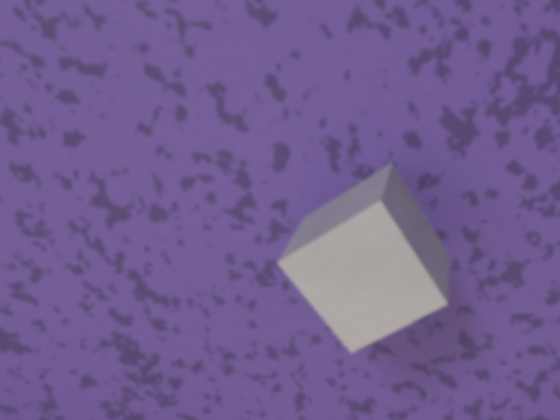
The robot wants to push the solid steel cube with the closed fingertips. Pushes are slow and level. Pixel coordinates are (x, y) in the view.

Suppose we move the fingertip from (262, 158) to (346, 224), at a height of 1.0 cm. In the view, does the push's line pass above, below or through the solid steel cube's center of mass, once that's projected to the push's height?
Through it

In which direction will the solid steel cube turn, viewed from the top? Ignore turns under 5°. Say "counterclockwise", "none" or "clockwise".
none
